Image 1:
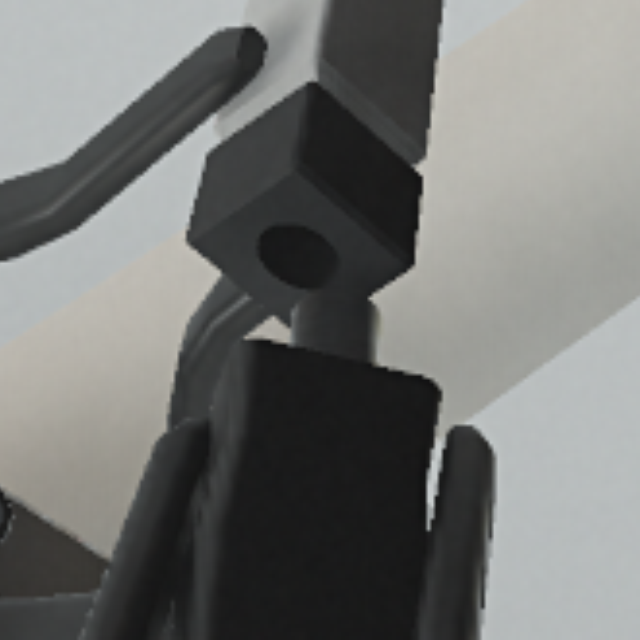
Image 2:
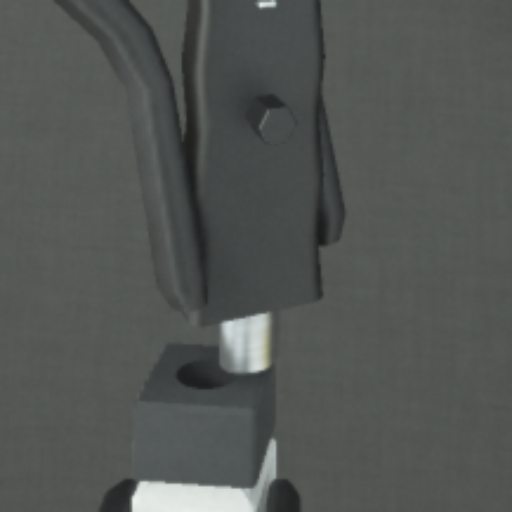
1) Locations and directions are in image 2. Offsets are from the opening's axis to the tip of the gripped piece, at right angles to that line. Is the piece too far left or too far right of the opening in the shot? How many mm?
Right, 3.7 mm

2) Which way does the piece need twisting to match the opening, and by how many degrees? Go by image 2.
Clockwise, 30°

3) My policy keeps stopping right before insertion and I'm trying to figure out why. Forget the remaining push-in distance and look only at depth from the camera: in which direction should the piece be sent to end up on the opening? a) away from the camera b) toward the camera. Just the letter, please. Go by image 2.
a

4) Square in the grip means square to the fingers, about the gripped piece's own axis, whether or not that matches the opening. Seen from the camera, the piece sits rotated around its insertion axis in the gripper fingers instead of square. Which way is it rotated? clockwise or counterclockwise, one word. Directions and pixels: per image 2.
clockwise

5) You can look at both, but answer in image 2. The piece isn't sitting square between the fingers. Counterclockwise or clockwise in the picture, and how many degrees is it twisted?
Clockwise, 19°

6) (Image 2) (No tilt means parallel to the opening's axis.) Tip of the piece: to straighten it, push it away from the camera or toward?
Away

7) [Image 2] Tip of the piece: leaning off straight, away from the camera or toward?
Toward
